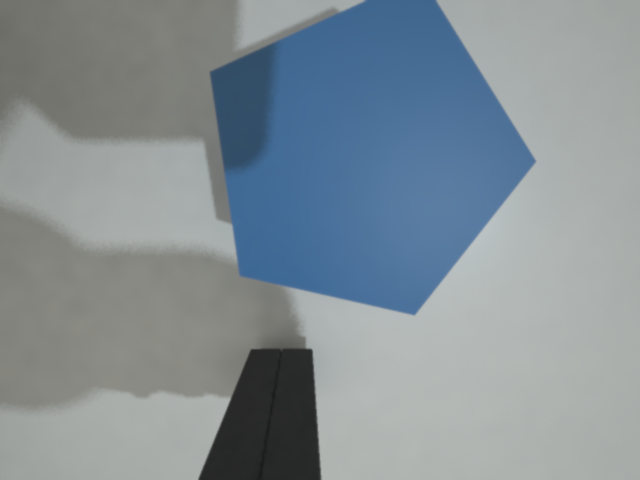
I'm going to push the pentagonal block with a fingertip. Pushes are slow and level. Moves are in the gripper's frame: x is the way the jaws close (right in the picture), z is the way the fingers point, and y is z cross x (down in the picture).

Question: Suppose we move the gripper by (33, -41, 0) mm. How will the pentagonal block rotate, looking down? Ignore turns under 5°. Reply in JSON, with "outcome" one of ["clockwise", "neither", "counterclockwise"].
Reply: {"outcome": "counterclockwise"}

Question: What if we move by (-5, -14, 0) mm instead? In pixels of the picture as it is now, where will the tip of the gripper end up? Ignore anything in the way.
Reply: (262, 341)

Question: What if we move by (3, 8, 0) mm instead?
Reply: (293, 403)
